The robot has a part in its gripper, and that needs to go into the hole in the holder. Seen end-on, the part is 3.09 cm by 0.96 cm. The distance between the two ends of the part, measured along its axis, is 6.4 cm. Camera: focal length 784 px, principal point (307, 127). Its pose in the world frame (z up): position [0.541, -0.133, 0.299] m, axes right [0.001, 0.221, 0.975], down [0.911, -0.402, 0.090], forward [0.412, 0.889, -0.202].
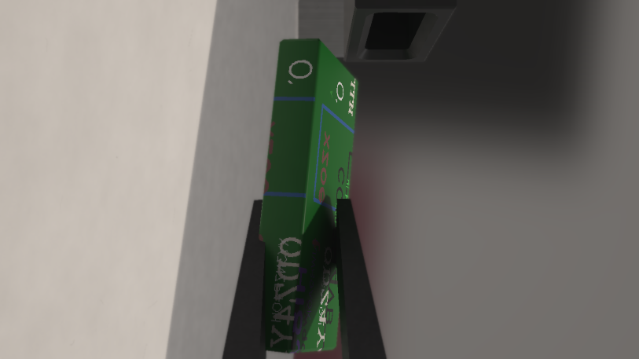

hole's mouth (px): (393, 38)
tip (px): (321, 60)
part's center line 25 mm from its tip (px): (311, 167)
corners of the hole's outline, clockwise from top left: (376, 15), (429, 15), (408, 57), (364, 57)
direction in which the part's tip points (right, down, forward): [0.09, -0.97, 0.22]
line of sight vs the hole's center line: 73°
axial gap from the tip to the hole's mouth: 3.0 mm
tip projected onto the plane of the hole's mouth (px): (321, 48)
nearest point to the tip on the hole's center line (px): (394, 51)

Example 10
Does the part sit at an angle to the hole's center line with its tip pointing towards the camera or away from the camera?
away

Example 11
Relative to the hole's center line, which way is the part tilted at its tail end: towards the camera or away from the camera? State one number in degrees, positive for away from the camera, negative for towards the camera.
-3

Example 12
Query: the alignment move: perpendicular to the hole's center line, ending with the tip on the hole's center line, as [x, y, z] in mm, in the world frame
[-4.4, -2.8, 16.9]

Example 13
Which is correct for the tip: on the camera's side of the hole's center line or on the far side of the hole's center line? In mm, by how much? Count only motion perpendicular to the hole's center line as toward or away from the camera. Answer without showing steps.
6.8 mm to the far side

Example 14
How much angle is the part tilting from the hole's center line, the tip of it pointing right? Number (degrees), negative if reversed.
5

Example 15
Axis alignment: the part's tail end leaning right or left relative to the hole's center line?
left

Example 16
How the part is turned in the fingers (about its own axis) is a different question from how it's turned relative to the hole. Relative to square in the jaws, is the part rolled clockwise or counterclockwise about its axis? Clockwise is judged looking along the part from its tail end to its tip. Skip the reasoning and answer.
counterclockwise

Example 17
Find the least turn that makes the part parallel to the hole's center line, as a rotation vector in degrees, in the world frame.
[-3, -4, 3]

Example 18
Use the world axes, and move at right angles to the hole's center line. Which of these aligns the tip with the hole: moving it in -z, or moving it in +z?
+z

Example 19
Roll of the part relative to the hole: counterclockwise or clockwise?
counterclockwise
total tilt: 6°
